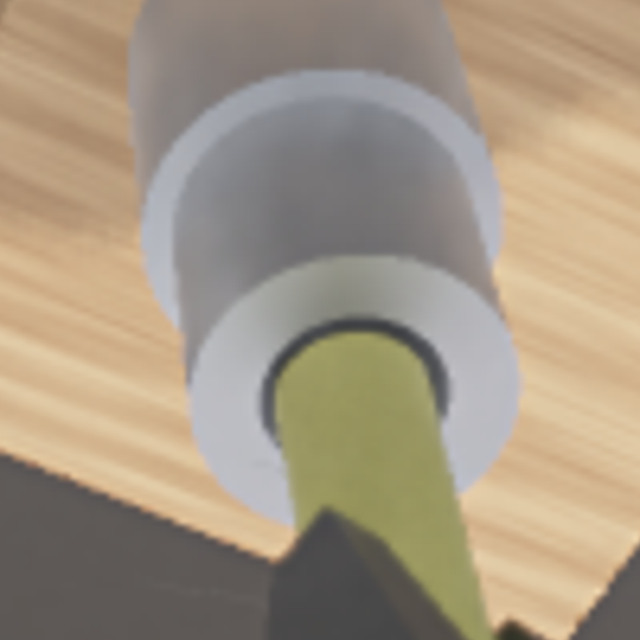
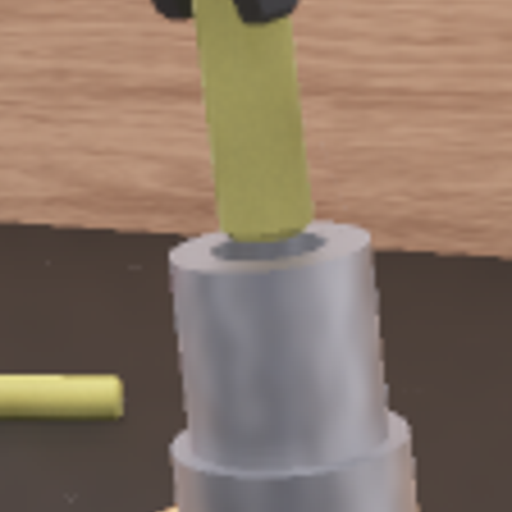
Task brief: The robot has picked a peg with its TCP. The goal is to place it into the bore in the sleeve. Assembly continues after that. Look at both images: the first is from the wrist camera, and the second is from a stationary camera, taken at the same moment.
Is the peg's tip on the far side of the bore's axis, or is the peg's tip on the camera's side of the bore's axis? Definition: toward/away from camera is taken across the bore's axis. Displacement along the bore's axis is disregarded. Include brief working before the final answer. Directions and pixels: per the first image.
The first image: tip at (349, 388), bore at (354, 398)
The second image: tip at (267, 234), bore at (268, 246)
Let g be the gap along the axis, d the offset away from the first image's camera, and s the offset to the right in the first image
s ≈ -0.2 mm
In the first image it looks -0.6 mm out along the axis: 0.55 g + 0.83 d = -0.6
In the second image it looks 1.2 mm out along the axis: 0.97 g + 0.23 d + 0.02 s = 1.2
Solving: g = 1.7 mm, d = -1.8 mm
Answer: camera's side
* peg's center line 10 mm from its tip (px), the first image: (370, 485)
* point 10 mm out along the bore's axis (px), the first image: (373, 492)
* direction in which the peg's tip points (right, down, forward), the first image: [-0.03, -0.55, 0.83]
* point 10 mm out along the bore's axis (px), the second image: (258, 150)
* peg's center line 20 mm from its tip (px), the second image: (244, 38)
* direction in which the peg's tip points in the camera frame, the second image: [0.15, 0.97, 0.19]
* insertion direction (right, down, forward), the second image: [0.14, 0.97, 0.20]
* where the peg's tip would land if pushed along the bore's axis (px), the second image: (269, 250)
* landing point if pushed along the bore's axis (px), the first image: (346, 373)
